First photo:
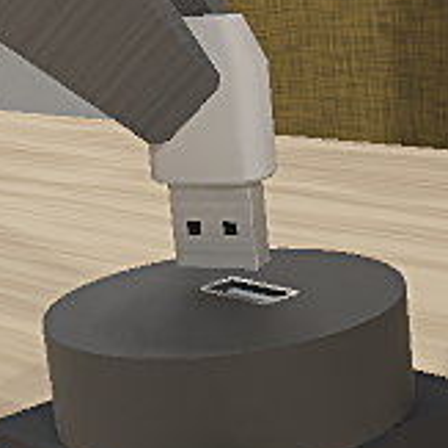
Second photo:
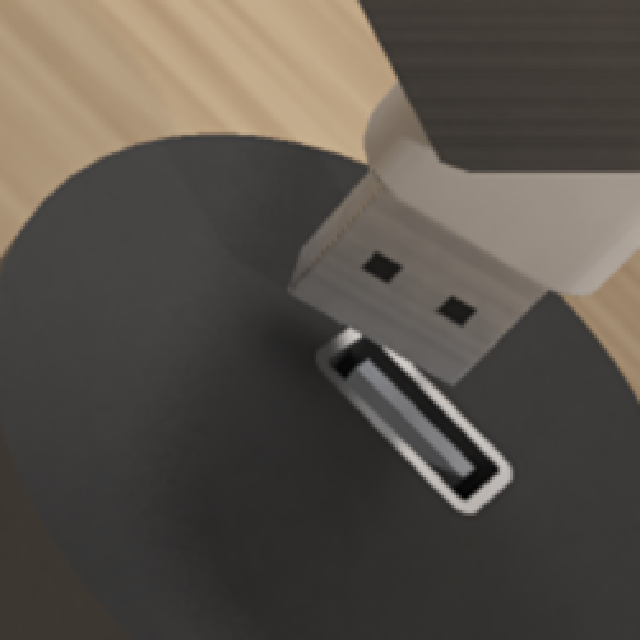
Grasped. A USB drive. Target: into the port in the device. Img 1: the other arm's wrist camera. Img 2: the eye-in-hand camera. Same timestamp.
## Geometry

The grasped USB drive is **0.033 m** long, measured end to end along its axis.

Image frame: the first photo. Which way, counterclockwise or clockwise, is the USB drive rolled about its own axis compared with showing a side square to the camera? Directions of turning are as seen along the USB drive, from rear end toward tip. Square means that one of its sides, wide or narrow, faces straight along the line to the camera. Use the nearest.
clockwise
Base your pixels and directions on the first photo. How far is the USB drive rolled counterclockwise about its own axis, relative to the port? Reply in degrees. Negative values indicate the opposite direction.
+25.4
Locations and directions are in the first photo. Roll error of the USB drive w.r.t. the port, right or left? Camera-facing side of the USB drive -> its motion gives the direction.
right
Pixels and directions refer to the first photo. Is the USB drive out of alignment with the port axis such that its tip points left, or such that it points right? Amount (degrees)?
0.5° left
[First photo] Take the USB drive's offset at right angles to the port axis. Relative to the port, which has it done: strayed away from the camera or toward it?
away
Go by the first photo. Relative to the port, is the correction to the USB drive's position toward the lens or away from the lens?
Toward the lens
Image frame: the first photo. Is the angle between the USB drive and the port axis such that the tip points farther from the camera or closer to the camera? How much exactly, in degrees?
0.7° farther
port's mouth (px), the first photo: (248, 290)
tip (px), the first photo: (223, 265)
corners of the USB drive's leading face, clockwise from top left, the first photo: (176, 268), (190, 259), (271, 261), (257, 271)
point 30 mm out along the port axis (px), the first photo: (222, 61)
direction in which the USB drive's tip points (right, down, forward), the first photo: [0.12, 0.96, 0.26]
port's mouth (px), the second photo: (414, 417)
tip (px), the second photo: (377, 318)
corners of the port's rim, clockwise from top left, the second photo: (324, 361), (367, 332), (502, 470), (463, 504)
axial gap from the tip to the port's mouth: 0.0024 m
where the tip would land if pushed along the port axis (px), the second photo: (357, 340)
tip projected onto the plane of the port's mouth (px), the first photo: (225, 281)
